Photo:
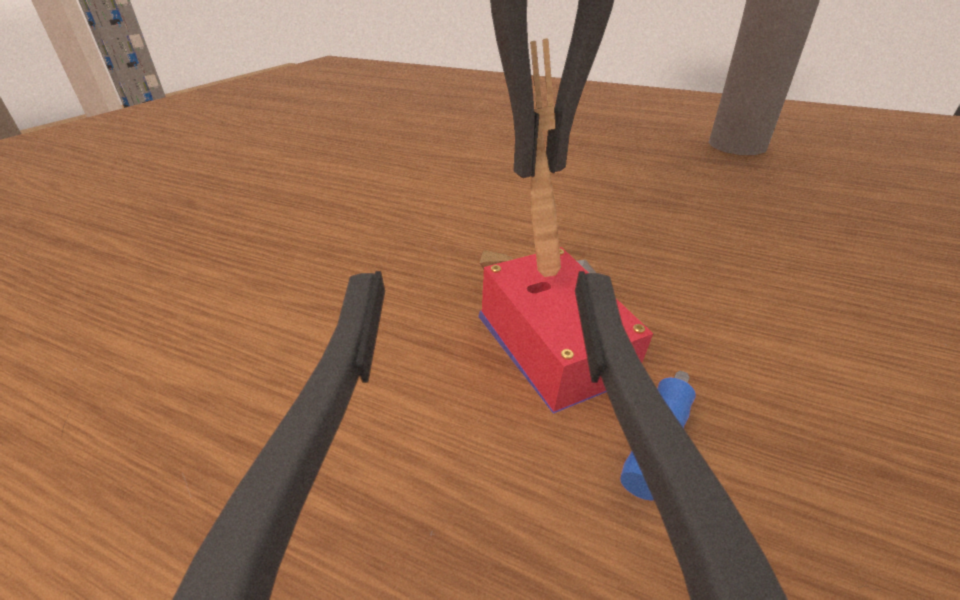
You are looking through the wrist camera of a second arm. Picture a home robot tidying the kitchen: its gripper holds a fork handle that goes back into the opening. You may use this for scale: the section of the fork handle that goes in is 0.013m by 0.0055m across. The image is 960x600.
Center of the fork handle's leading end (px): (549, 274)
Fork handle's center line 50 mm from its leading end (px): (541, 190)
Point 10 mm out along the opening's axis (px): (541, 274)
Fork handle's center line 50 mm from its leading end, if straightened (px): (563, 194)
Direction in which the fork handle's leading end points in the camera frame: [0.16, 0.83, 0.53]
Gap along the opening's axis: 12 mm
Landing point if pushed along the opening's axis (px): (547, 291)
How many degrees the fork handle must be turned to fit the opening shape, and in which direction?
24° counterclockwise
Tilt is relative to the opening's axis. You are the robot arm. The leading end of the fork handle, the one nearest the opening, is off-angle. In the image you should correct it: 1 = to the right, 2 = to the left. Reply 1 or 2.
2
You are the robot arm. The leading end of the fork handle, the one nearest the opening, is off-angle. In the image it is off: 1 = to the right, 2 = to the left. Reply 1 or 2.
1
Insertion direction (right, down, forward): [-0.04, 0.76, 0.65]
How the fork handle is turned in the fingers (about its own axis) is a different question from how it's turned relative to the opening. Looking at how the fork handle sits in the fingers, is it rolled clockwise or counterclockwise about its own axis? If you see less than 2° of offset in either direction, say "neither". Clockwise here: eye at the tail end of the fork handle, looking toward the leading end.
Clockwise
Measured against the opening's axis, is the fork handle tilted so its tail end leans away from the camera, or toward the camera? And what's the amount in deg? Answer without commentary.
Away, 6°
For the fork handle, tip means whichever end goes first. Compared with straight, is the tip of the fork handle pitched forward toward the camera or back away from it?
The tip is pitched forward toward the camera.
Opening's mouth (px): (539, 287)
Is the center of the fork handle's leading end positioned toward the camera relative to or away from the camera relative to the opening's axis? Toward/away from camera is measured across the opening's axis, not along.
Toward
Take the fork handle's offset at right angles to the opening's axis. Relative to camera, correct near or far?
Far
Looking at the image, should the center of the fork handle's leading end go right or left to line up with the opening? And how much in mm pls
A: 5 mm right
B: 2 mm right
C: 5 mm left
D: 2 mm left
C
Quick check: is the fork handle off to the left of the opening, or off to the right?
It's off to the right.
